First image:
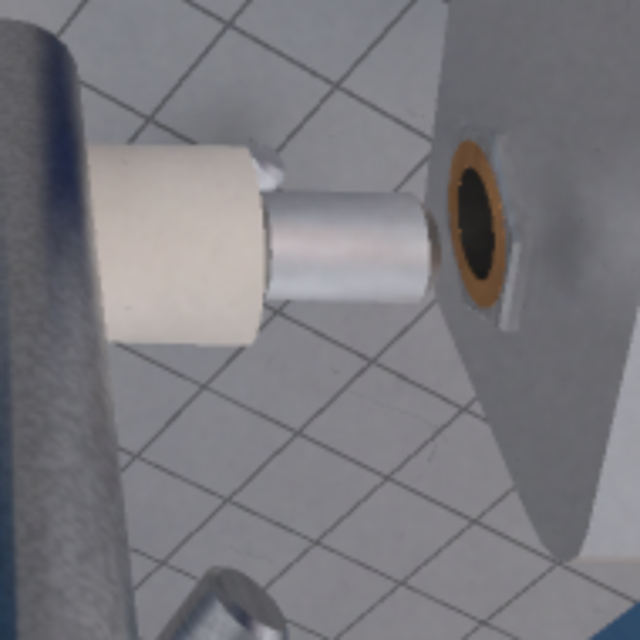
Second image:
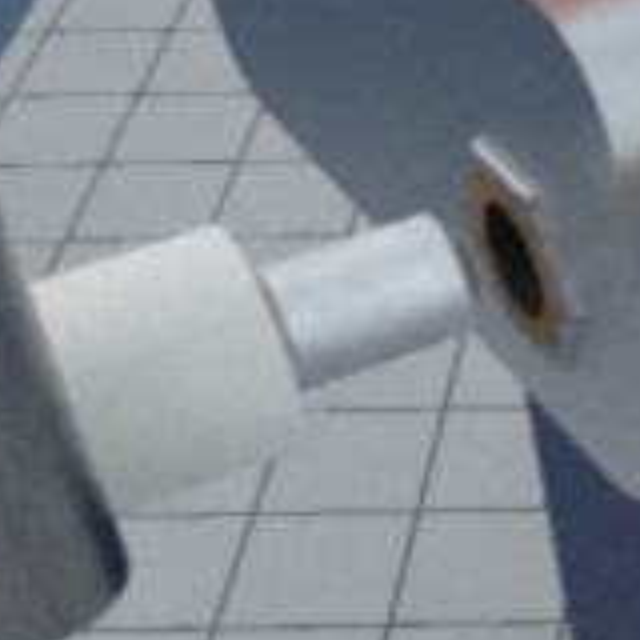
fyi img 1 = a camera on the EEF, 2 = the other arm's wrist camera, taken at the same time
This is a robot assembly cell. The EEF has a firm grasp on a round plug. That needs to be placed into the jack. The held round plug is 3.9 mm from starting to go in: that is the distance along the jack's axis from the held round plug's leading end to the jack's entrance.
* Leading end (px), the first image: (428, 247)
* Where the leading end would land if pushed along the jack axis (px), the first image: (480, 246)
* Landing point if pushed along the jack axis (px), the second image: (516, 247)
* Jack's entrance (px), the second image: (513, 260)

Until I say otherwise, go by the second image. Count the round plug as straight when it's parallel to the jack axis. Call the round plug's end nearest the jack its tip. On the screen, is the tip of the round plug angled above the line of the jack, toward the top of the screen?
No

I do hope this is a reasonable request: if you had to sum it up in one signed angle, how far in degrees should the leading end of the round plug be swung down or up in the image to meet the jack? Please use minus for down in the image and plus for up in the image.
+2°
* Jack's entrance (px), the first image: (475, 223)
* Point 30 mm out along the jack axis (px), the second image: (80, 425)
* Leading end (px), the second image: (463, 267)

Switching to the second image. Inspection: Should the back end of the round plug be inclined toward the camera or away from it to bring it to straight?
The back end should be inclined 3° toward the camera.

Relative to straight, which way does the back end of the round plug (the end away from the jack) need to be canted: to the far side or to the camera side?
Camera side

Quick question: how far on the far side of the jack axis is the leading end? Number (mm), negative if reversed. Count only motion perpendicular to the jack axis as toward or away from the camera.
-1.7
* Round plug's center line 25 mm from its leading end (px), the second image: (89, 396)
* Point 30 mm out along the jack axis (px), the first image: (85, 233)

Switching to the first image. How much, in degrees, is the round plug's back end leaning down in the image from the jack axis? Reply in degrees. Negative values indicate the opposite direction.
-3

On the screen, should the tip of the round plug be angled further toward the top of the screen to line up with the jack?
Yes
